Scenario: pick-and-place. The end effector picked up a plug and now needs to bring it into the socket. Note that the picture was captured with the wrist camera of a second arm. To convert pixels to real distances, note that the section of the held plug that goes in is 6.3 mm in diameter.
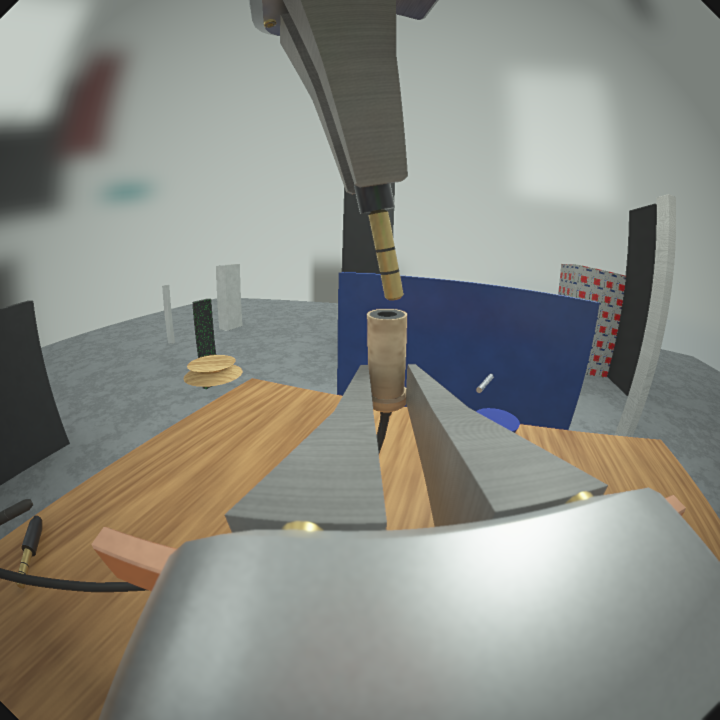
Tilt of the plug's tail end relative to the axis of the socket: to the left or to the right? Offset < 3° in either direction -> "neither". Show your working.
Tip at (394, 298)
30 mm back along its center line: (377, 210)
If it were straight, that would be at (394, 209)
The difference has a component of 16.7 px to the left
At about 3.14 px/mm, that's 16.7 / 3.14 = 5.3 mm
Its tail end leans asin(5.3 / 30) = 10° that way, so its tip points to the right
Final answer: Left
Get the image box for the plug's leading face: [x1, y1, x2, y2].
[388, 296, 401, 300]
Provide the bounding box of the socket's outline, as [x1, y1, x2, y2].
[377, 311, 397, 317]
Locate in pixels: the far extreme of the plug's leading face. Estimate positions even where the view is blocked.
(394, 297)
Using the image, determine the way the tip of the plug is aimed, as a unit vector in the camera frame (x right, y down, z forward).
[0.20, 0.89, 0.41]
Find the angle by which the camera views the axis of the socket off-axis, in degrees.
74°
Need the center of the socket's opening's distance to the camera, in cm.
11.0 cm
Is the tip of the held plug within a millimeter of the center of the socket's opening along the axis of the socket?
No
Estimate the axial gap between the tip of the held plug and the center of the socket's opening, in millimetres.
6.5 mm
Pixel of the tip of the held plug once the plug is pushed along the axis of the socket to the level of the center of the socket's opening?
(394, 317)
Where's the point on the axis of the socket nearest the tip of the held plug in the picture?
(387, 296)
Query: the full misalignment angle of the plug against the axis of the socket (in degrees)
10°
